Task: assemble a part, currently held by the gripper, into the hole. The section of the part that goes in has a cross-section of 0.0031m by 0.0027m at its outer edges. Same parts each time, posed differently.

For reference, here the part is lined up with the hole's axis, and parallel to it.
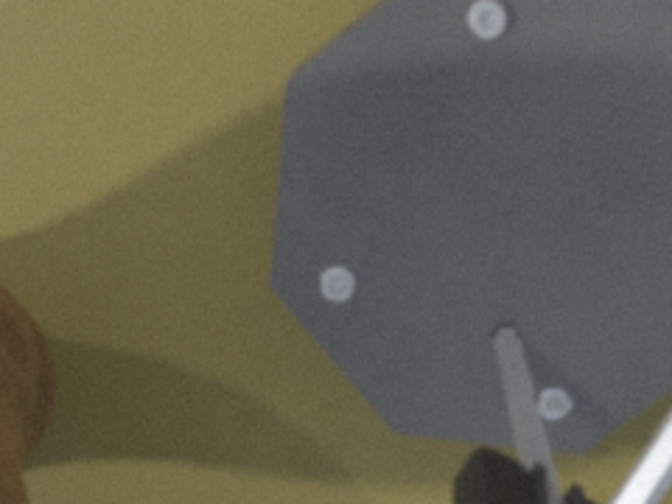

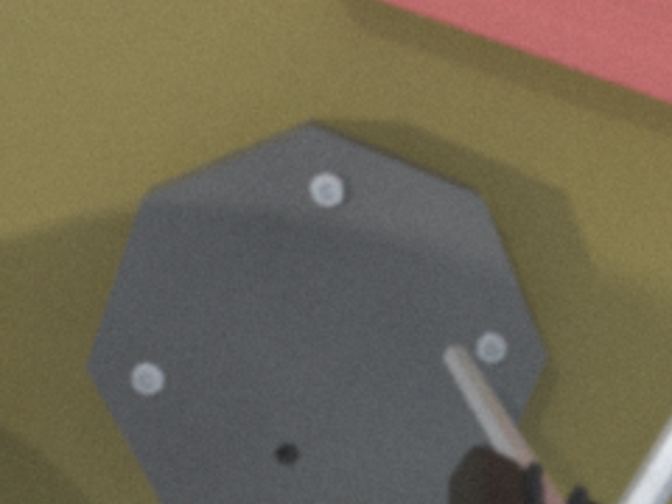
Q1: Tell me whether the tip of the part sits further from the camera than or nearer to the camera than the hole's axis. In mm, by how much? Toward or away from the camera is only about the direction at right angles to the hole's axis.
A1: nearer, 17.0 mm
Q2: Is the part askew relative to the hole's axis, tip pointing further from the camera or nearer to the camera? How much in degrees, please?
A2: nearer, 1 deg

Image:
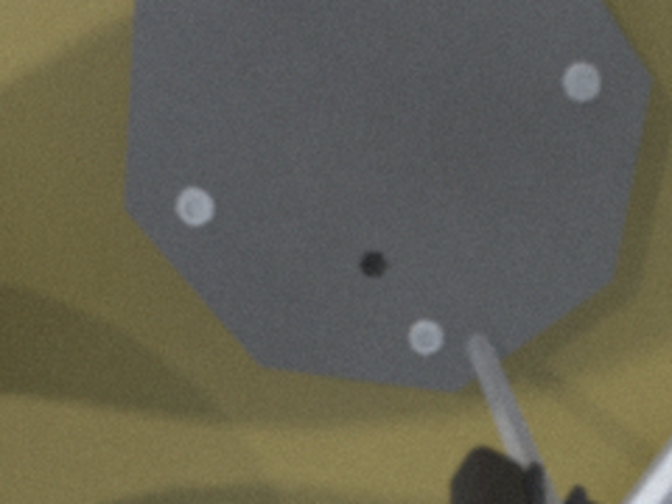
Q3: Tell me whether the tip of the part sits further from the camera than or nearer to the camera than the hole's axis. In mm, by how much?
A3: further, 10.4 mm
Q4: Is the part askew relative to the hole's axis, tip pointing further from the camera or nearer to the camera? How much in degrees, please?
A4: further, 1 deg
